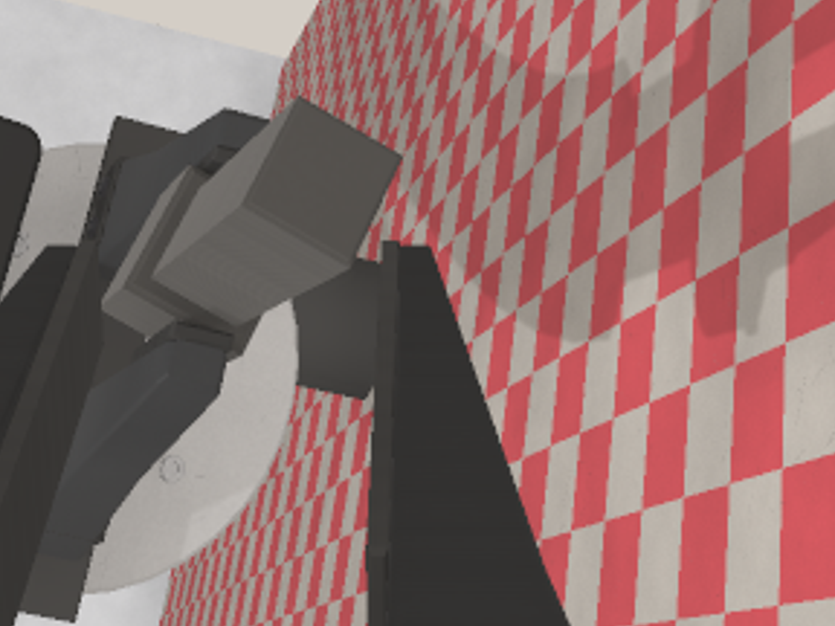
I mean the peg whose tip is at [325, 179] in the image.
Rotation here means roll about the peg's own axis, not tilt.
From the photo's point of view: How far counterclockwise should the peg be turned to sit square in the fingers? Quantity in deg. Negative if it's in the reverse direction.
15
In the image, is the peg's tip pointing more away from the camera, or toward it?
Toward
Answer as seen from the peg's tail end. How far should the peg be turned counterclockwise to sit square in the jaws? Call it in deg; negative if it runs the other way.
-15
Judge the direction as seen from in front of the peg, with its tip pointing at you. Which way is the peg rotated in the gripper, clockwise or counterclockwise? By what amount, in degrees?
15 degrees clockwise
